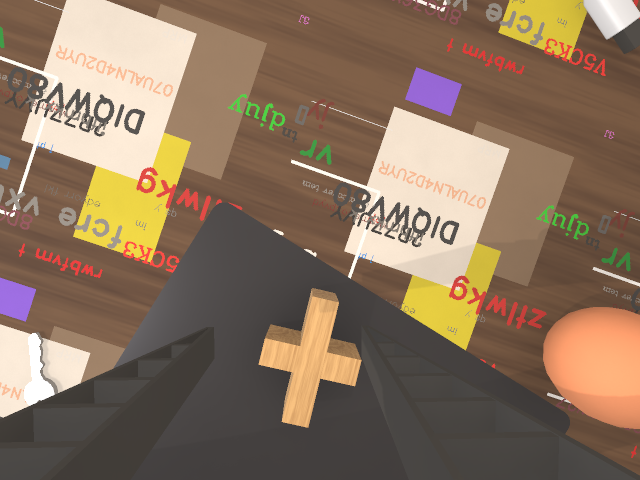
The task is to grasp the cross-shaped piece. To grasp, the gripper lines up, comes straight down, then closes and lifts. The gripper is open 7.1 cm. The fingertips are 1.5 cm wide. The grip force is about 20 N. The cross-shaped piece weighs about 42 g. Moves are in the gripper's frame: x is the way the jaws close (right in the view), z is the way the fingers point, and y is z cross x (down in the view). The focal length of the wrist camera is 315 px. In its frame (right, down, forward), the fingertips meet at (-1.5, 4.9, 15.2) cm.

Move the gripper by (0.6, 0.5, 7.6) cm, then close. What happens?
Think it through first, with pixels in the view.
Open fingertips: (253, 312) and (351, 311)
Their height above the table: 0.5 cm
Way in: clear.
The fingers overlap it by 2.5 cm from their tips.
Width at the pads: 1.7 cm
Once gripped, the pads press on it head-on.
Weight: about 42 g
Center of mass: (310, 353), 2.7 cm horizontally from the middle of where it's gripped
The pads can hold that.
Answer: It's held firmly, and lifts cleanly.

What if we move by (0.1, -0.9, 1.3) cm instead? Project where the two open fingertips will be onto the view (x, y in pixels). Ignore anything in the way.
(223, 315) and (359, 314)

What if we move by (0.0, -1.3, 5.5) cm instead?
(239, 293) and (347, 293)

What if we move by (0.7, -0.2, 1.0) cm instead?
(233, 331) and (371, 330)
